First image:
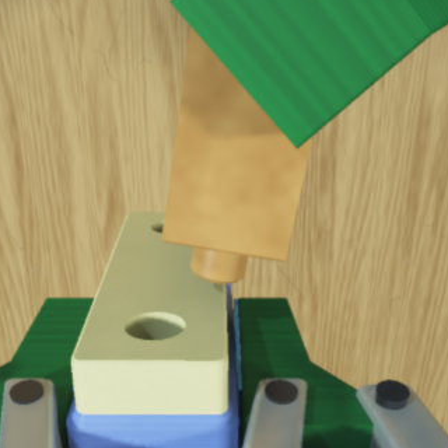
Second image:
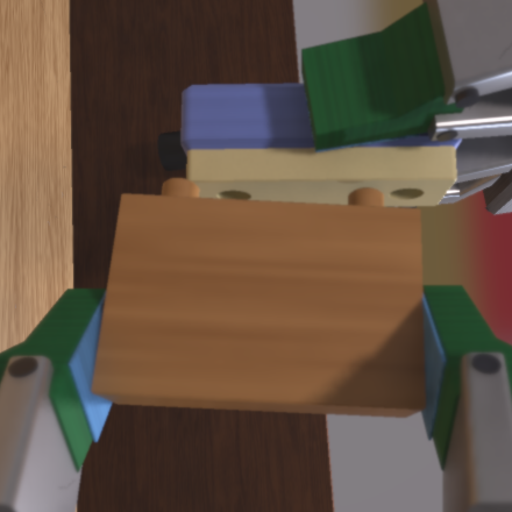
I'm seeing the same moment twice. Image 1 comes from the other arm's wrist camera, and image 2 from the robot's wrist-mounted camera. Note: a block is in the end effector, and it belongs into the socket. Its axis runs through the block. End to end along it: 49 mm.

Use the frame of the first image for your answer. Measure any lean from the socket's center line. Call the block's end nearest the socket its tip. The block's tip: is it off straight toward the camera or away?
Toward, by 3°.
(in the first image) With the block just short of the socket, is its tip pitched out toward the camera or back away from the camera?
Out toward the camera
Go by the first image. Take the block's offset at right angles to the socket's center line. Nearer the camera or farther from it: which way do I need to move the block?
Nearer the camera.
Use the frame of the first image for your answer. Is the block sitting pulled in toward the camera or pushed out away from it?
Pushed out away from the camera, 11 mm.
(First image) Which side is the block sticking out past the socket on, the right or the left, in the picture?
right
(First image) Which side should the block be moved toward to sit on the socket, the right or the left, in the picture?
left
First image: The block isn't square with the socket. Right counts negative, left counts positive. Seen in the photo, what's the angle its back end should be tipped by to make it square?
9°
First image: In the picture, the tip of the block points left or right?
left
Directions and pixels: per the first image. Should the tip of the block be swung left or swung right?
It should be swung right.
